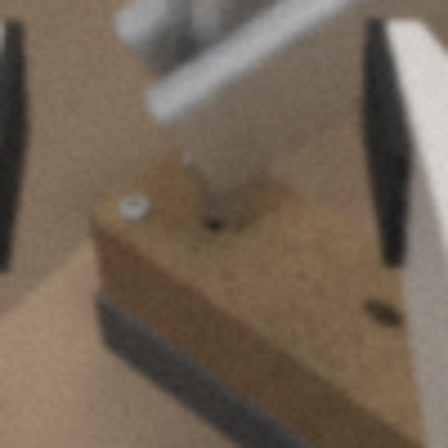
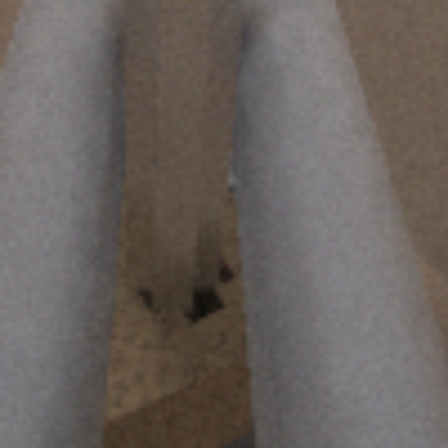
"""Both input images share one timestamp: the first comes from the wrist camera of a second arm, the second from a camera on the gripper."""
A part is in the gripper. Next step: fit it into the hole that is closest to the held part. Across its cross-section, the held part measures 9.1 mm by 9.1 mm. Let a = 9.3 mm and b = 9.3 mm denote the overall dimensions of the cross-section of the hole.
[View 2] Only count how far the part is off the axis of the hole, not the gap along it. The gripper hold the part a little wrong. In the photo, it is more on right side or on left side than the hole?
Left side

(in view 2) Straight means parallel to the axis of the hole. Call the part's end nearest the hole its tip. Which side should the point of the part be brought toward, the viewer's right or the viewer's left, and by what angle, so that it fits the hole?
The viewer's right, 2°

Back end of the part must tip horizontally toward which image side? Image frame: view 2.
Left

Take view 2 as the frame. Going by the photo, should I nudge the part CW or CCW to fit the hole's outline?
Nudge it 29° CCW.

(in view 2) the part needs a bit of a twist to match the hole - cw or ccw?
ccw
